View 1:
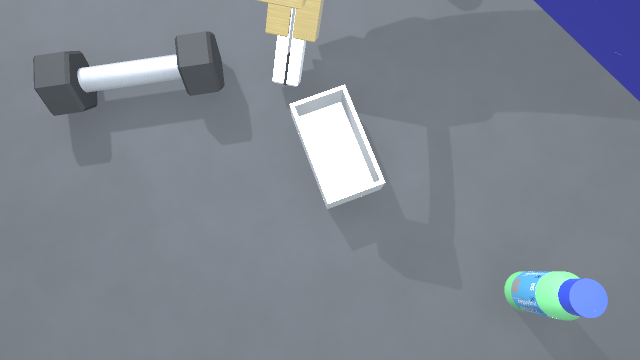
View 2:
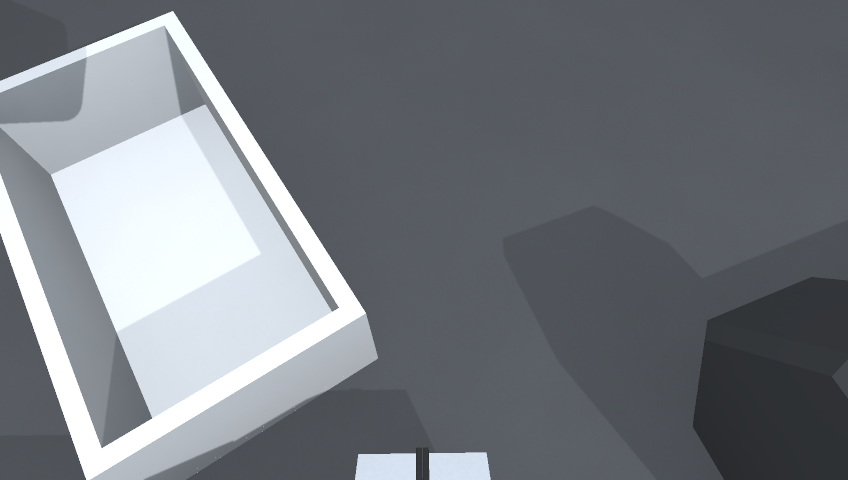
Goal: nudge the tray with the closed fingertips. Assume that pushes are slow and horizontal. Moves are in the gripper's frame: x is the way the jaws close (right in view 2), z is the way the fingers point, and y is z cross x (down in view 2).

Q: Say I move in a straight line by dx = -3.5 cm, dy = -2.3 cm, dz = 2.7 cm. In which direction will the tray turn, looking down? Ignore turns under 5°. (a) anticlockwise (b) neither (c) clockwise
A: b

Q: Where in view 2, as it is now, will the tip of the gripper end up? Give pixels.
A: (276, 319)

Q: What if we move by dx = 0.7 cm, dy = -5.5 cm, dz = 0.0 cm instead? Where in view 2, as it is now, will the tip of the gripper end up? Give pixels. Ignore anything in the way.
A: (457, 241)

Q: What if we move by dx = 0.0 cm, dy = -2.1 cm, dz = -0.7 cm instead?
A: (422, 418)
